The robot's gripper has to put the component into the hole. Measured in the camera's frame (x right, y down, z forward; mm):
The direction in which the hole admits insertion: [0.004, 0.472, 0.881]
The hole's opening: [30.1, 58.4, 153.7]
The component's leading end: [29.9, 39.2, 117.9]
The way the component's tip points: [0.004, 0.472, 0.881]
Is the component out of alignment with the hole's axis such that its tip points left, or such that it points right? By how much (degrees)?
0 deg
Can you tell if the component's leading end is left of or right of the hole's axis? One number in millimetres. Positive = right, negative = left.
-0.1
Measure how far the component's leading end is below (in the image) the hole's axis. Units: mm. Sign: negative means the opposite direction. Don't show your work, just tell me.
0.1
